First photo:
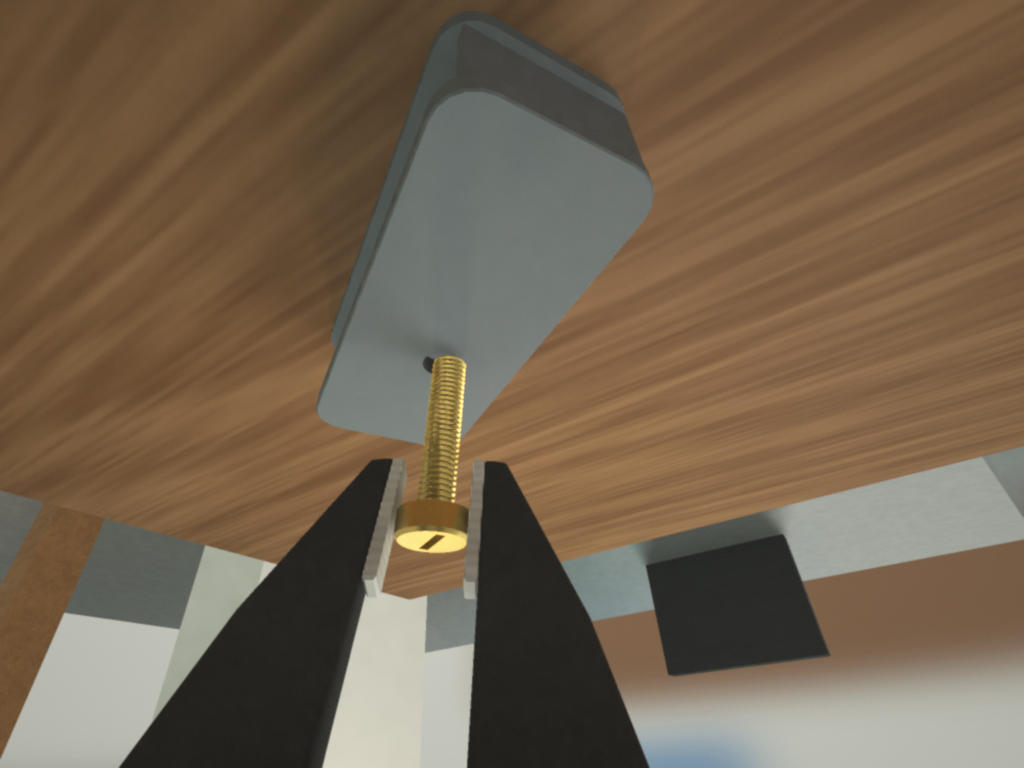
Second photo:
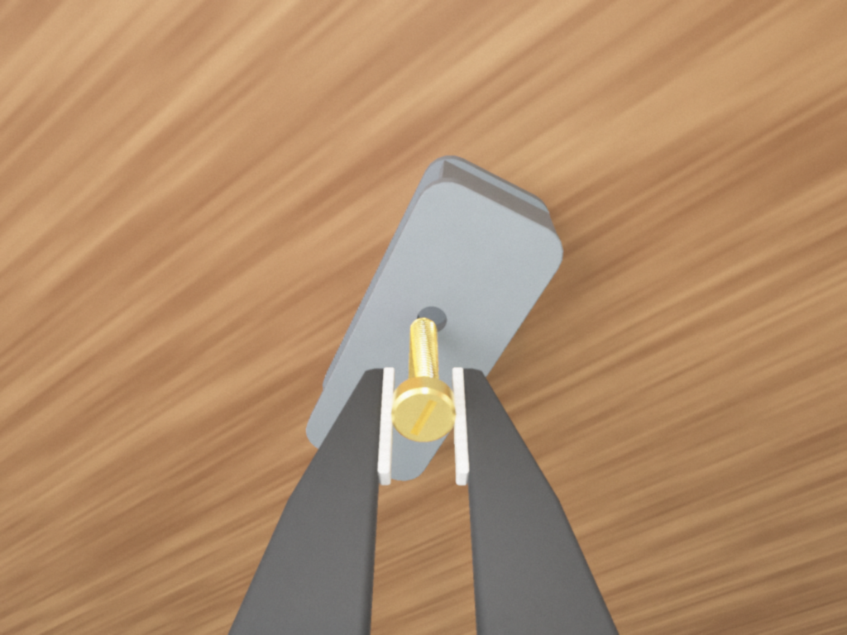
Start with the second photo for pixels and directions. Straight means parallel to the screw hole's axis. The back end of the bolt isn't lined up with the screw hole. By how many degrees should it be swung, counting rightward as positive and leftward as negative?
-3°
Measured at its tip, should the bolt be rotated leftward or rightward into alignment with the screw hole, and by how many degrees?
Rightward, 3°
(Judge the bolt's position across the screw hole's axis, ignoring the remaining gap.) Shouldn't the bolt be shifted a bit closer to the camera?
Yes
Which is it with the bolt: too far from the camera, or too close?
Too far from the camera, 2.6 mm.
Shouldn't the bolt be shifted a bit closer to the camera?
Yes
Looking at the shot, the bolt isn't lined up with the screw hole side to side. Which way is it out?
Left
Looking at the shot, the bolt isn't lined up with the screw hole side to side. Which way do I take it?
Right
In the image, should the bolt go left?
No
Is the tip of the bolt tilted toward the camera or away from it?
away
